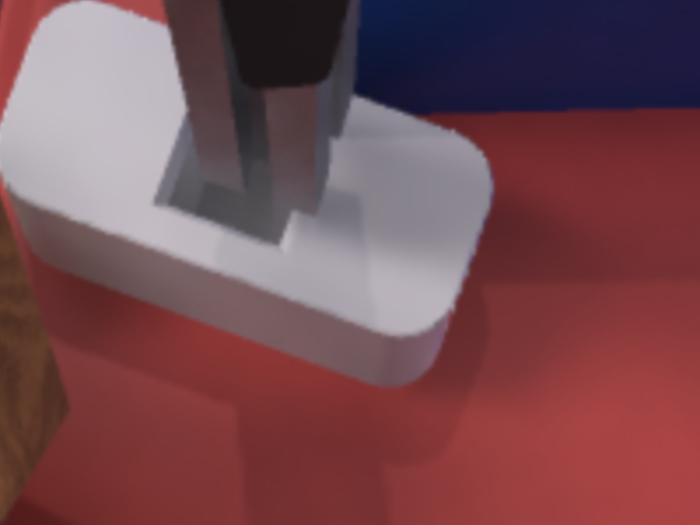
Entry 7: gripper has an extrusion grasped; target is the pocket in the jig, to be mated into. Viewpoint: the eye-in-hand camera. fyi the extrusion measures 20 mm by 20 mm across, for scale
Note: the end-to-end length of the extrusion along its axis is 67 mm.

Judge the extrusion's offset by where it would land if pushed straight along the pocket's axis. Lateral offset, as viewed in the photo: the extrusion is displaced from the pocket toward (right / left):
Right

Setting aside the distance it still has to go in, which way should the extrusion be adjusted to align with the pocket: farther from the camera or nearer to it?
Farther

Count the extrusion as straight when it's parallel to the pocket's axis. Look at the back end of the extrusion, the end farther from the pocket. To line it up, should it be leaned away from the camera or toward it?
Away

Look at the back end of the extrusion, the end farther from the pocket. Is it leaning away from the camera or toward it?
Toward it

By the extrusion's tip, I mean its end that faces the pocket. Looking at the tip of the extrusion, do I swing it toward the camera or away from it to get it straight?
Toward
